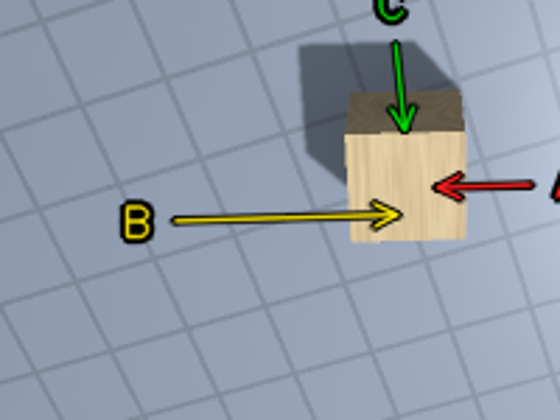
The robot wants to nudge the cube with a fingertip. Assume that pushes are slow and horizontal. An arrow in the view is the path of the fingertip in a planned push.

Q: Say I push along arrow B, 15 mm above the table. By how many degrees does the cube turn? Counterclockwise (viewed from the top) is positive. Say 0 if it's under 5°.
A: 28
